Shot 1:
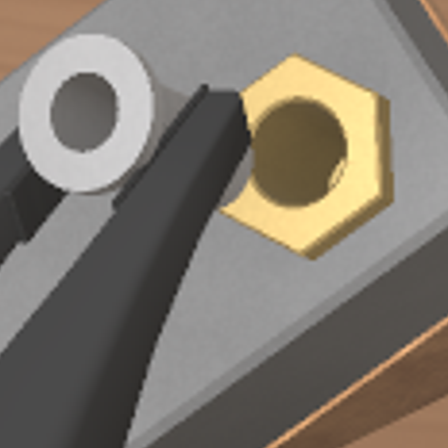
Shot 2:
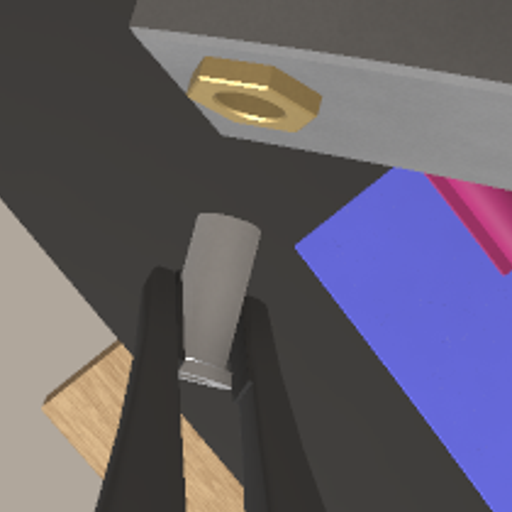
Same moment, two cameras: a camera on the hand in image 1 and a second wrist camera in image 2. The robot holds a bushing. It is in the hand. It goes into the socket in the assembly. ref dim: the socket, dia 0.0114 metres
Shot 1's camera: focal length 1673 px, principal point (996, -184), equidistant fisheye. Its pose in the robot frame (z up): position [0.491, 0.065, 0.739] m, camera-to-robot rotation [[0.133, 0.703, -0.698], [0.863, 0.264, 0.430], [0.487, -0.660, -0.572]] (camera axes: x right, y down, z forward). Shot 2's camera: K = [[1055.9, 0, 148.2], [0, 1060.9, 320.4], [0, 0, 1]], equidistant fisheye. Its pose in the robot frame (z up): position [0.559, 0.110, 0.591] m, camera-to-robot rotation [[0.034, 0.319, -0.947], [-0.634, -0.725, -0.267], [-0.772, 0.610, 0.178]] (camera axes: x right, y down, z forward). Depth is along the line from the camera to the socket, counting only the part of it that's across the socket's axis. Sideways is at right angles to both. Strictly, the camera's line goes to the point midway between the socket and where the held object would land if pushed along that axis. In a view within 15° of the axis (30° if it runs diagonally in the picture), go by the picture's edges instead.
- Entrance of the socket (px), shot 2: (249, 107)
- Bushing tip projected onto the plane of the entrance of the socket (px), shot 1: (288, 198)
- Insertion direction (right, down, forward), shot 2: [0.27, -0.96, 0.08]
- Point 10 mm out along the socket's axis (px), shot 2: (233, 166)
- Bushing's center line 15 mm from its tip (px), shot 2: (203, 319)
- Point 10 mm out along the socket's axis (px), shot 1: (257, 132)
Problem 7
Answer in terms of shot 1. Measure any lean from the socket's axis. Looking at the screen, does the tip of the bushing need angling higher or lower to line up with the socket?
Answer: Lower
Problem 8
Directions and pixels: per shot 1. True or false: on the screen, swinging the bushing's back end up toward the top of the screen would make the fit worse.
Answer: False
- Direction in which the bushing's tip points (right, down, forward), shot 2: [0.27, -0.96, 0.11]
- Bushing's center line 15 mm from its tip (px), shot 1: (133, 131)
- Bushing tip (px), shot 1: (207, 160)
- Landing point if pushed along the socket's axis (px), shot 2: (263, 101)
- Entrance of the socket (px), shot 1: (295, 152)
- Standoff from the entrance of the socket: 20 mm
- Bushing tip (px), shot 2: (229, 223)
